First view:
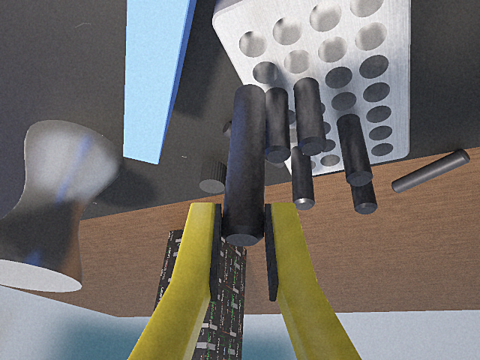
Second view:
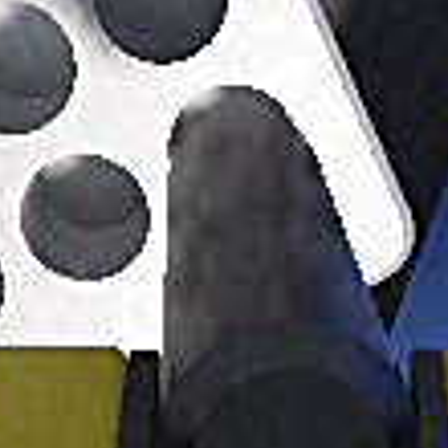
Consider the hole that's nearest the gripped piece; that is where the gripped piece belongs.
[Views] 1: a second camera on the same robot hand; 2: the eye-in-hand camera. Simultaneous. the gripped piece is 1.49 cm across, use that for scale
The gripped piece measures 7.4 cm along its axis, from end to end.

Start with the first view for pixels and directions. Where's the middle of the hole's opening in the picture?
(253, 44)

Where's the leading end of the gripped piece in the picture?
(250, 94)

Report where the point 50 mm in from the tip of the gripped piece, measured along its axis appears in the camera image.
(245, 180)

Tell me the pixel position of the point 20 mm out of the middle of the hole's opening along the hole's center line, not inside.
(251, 67)

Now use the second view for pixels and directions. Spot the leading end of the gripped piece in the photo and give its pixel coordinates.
(244, 182)

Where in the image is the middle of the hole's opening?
(233, 149)

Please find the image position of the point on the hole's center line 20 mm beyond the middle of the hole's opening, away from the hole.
(238, 185)

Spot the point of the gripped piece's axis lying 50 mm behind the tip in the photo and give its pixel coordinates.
(270, 333)

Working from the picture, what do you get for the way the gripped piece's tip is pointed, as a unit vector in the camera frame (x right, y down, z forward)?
[-0.06, -0.35, 0.93]

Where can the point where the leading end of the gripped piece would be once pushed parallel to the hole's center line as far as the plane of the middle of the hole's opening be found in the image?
(233, 118)

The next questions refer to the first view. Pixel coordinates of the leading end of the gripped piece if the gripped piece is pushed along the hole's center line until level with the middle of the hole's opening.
(252, 50)

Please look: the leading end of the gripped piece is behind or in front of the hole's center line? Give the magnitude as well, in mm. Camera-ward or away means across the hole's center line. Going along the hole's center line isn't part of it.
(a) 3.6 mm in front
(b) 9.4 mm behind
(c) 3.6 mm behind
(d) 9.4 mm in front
c

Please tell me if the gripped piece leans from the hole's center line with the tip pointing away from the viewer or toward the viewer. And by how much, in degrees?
0 degrees
